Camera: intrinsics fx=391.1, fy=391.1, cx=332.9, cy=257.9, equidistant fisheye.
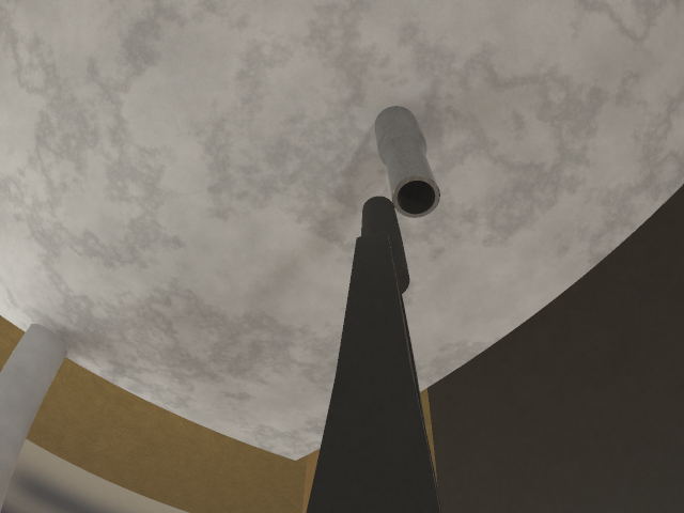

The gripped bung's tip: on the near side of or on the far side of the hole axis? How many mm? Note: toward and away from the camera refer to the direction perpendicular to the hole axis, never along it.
Far side, 0.7 mm

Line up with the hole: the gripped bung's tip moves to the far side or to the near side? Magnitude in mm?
Near side, 0.7 mm

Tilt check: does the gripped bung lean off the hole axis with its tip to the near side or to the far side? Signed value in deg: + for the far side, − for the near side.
0

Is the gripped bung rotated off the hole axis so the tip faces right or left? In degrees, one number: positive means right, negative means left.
0

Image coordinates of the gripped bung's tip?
[378, 210]

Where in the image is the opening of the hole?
[416, 197]

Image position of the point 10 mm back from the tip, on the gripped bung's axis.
[379, 224]

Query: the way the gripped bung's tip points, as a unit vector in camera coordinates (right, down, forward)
[0.05, -0.61, 0.79]

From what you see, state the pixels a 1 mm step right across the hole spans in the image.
2.6

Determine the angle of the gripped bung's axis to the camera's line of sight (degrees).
31 deg

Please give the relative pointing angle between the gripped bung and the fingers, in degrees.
2 deg

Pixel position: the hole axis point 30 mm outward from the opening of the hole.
[428, 243]

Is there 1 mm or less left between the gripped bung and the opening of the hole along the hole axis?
No

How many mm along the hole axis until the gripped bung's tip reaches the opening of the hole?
3.3 mm

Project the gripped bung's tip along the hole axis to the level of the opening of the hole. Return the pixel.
[378, 205]
